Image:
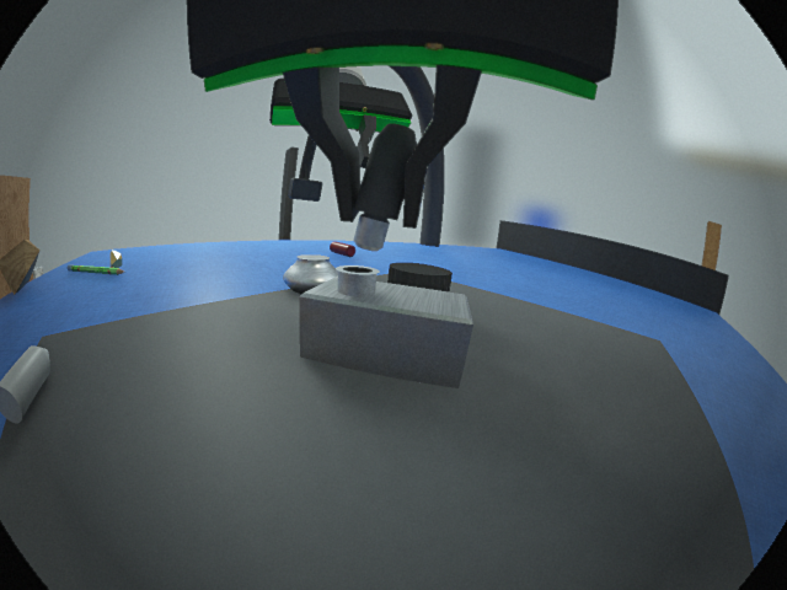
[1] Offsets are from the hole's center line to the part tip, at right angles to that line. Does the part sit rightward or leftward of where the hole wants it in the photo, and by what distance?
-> Rightward, 3.0 mm
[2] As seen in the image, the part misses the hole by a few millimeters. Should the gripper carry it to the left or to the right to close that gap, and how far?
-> To the left, 3.0 mm
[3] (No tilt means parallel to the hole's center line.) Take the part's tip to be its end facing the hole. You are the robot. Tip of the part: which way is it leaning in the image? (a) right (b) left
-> b
